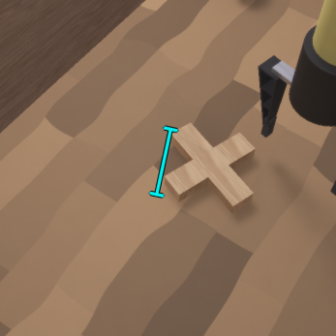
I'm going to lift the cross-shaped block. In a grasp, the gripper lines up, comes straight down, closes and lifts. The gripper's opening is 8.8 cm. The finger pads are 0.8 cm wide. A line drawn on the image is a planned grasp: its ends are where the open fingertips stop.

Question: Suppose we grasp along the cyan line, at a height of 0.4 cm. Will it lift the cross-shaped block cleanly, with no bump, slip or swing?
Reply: No.
